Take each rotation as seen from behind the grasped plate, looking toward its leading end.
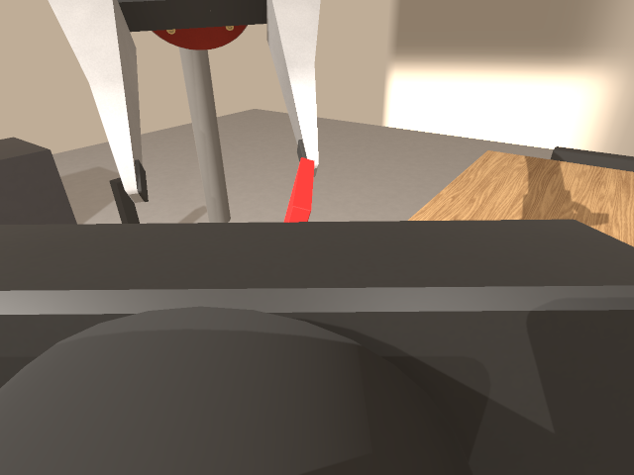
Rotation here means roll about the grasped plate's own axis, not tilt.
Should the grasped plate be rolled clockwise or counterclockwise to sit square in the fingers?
Counterclockwise
